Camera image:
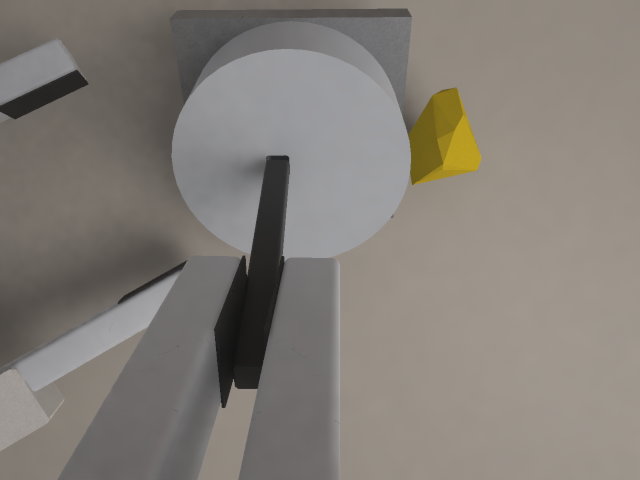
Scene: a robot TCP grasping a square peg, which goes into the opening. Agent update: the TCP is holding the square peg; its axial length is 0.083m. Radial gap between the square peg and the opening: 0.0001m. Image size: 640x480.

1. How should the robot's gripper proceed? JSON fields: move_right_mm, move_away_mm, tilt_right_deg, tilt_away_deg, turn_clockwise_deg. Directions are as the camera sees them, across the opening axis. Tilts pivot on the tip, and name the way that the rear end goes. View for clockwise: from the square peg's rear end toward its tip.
{"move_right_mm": -0.1, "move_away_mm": 0.0, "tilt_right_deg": 0, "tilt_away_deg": 0, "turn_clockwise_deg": 0}
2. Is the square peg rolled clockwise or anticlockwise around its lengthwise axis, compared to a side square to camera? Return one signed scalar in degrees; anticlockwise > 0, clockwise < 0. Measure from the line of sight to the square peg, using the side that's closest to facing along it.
9
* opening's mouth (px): (277, 166)
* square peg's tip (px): (277, 169)
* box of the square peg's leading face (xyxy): [265, 159, 289, 179]
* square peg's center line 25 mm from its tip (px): (272, 212)
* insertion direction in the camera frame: [0.00, -0.60, 0.80]
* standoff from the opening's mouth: 2 mm
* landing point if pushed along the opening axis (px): (278, 166)
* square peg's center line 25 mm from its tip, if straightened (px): (272, 212)
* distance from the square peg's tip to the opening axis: 0 mm
